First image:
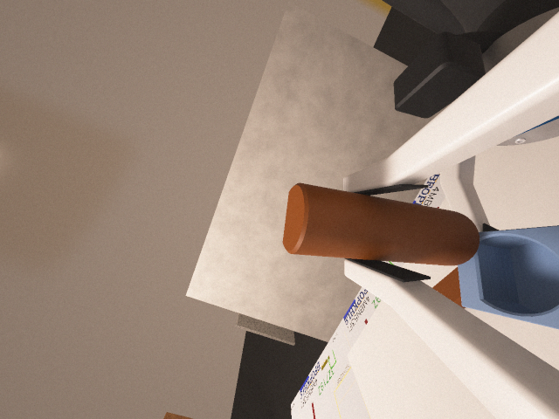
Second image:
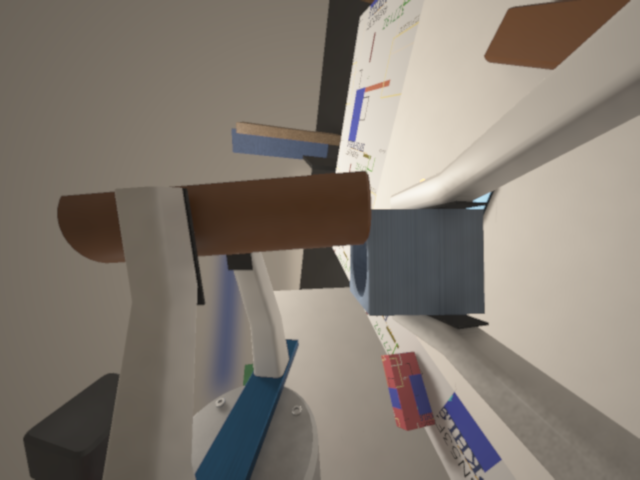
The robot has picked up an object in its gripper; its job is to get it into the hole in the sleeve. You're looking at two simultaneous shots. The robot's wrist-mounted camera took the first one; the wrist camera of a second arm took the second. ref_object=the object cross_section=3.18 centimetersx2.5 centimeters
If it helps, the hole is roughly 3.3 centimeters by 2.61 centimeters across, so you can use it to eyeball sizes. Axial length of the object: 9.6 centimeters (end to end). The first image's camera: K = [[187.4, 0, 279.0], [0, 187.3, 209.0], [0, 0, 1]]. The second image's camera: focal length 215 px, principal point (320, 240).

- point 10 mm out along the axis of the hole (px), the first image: (487, 269)
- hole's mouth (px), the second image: (357, 258)

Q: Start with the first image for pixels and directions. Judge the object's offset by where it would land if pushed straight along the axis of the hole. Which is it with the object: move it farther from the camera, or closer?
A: Move it closer to the camera, 25 mm.

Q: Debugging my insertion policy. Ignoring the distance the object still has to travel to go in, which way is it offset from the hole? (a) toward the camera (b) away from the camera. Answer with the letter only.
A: b
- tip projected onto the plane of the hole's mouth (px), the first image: (447, 238)

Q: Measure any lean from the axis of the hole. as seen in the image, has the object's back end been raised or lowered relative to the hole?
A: it's been lowered.

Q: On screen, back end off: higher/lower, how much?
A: Lower, 3°
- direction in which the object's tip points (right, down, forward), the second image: [1.00, -0.08, -0.03]

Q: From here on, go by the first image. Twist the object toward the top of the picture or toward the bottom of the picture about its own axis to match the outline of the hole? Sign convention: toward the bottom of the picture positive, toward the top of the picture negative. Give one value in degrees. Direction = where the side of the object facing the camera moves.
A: -11

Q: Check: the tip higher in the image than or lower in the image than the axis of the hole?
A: higher

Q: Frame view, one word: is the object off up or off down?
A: up
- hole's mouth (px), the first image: (504, 271)
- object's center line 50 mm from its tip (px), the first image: (375, 228)
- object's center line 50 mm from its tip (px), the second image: (227, 211)
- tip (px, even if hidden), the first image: (445, 237)
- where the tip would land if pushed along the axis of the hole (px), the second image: (366, 200)

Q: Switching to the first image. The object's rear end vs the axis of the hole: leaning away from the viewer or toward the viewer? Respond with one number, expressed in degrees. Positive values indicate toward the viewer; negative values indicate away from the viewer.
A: 5

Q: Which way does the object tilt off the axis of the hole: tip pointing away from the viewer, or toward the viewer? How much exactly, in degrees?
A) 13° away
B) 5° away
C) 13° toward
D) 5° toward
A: B
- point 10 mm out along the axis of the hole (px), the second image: (334, 258)
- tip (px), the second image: (362, 200)

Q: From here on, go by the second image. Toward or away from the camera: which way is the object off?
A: Toward the camera

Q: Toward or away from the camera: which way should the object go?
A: Away from the camera
